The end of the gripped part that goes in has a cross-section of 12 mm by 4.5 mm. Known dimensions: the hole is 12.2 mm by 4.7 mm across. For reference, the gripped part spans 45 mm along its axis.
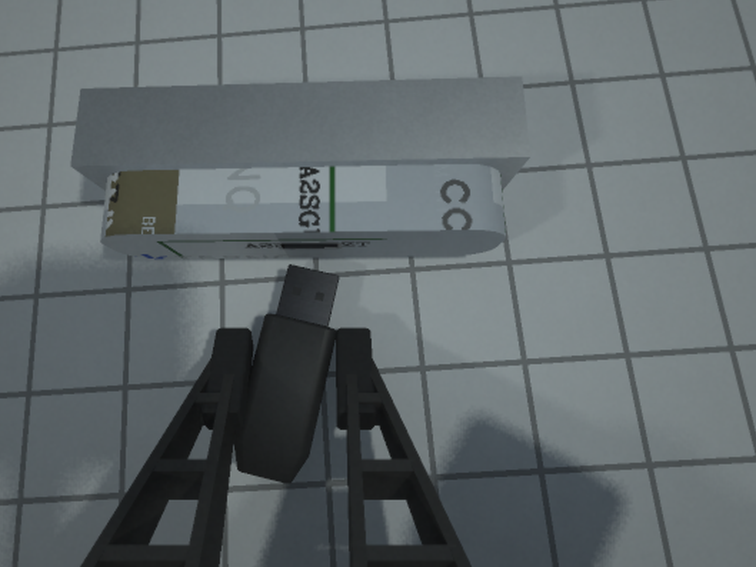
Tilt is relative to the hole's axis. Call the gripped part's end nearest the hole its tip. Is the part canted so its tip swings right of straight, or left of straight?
Right

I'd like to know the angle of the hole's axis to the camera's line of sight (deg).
77°

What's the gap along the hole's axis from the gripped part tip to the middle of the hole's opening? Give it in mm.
4 mm

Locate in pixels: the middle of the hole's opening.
(309, 245)

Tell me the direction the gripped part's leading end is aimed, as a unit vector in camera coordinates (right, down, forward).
[0.23, -0.95, 0.23]

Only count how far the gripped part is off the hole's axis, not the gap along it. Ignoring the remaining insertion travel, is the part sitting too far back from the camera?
Yes.

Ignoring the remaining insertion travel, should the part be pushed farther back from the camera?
No.

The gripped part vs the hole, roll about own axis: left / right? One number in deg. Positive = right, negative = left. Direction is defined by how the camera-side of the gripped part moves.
3

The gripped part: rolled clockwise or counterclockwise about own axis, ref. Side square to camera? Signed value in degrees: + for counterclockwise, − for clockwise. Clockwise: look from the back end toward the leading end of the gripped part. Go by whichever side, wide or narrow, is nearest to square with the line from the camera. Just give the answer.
4

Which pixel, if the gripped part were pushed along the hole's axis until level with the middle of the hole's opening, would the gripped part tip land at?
(314, 255)

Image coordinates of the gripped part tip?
(314, 271)

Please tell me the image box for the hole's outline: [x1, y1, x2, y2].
[280, 242, 338, 248]

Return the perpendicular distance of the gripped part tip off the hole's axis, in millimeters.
10 mm
